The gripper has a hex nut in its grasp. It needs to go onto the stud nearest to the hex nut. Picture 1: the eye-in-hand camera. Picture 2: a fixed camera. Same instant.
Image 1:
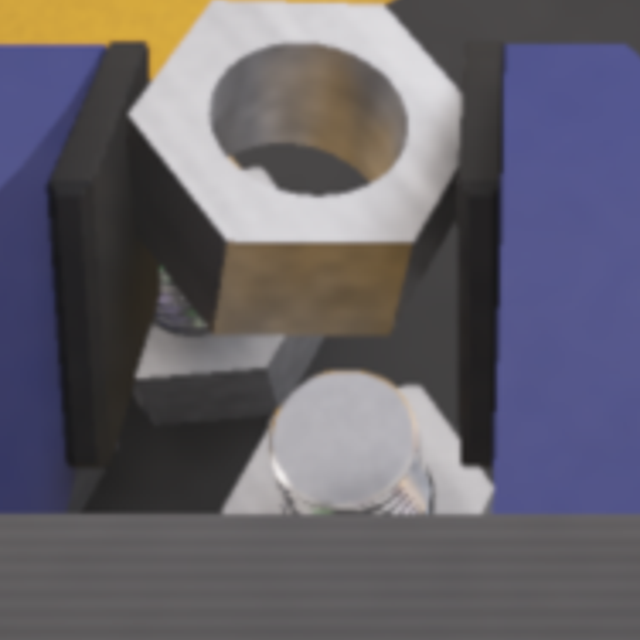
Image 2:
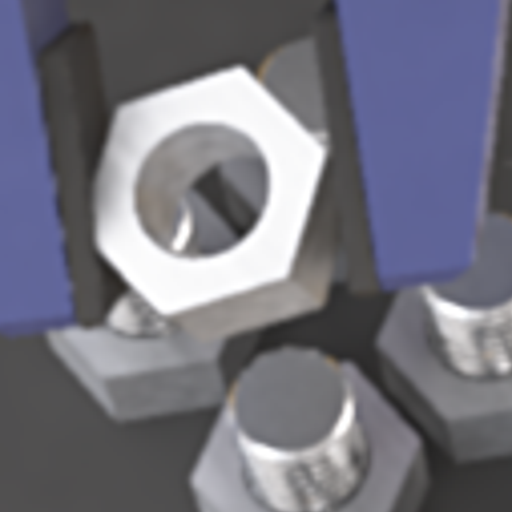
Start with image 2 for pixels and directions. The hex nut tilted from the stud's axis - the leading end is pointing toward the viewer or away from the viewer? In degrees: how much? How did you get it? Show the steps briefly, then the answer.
Leading end at (241, 224)
10 mm back along its center line: (182, 173)
If it were straight, that would be at (219, 140)
The difference has a component of 20.0 px toward the viewer
At about 15.49 px/mm, that's 20.0 / 15.49 = 1.3 mm
Its tail end leans asin(1.3 / 10) = 7° that way, so its leading end points away from the viewer
So: Away, 7 degrees

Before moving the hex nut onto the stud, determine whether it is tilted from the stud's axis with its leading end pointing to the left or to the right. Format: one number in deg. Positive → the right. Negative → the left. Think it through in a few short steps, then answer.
Leading end at (241, 224)
10 mm back along its center line: (182, 173)
If it were straight, that would be at (219, 140)
The difference has a component of 43.9 px to the left
At about 18.0 px/mm, that's 43.9 / 18.0 = 2.4 mm
Its tail end leans asin(2.4 / 10) = 14° that way, so its leading end points to the right
So: 14
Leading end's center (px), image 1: (290, 217)
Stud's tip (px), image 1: (342, 436)
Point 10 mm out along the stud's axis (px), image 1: (322, 353)
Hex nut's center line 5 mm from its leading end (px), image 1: (304, 144)
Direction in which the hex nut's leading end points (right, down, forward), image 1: [-0.18, 0.66, 0.73]
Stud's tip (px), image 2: (290, 402)
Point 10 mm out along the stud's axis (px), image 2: (270, 330)
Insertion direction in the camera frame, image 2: [0.02, 0.46, 0.89]
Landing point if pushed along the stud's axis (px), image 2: (289, 402)
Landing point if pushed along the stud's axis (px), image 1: (343, 436)

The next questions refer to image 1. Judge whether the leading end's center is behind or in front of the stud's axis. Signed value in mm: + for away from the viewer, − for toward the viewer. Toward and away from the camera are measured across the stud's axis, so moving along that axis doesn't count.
0.0

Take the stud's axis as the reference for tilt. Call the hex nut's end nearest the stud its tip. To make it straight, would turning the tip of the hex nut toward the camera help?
No

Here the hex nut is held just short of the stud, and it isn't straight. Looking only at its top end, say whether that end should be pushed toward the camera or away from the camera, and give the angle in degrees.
Toward the camera, 7°
